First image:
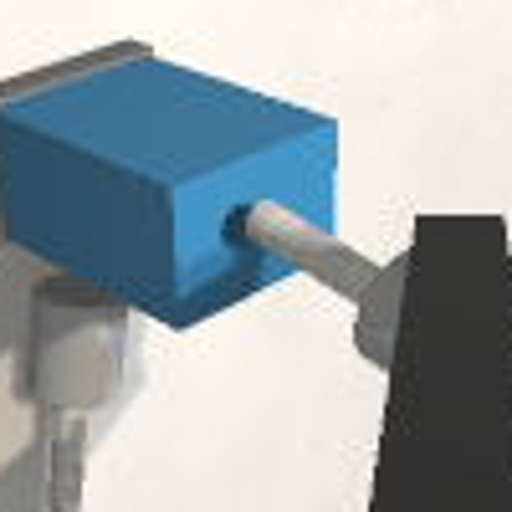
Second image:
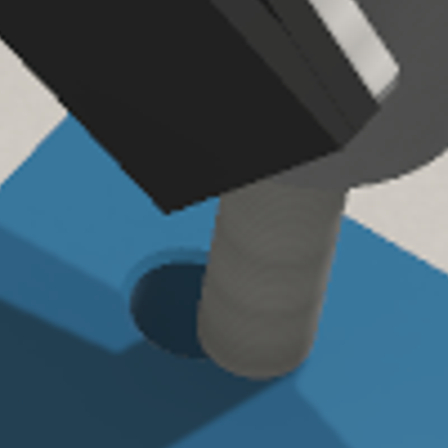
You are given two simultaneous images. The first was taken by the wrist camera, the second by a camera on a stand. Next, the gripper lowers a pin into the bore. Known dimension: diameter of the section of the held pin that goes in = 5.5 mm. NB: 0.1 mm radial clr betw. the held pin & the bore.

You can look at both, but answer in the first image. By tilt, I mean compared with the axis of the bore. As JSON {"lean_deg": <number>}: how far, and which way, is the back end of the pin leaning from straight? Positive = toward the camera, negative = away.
{"lean_deg": -6}
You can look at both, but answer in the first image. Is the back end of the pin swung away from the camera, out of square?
Yes
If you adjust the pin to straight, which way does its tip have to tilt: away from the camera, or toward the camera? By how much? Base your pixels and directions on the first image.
Away from the camera, 6 degrees
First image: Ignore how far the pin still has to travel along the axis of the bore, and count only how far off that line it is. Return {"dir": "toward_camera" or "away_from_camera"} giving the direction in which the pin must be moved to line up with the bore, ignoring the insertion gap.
{"dir": "toward_camera"}
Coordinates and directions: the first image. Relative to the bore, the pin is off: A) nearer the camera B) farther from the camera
B
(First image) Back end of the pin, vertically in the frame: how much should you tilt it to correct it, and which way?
7°, up
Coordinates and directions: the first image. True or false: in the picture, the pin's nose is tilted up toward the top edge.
True
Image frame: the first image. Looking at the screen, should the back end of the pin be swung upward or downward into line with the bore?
upward
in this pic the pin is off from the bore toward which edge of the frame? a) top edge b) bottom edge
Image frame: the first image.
a
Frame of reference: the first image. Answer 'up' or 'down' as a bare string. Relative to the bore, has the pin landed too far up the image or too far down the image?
up
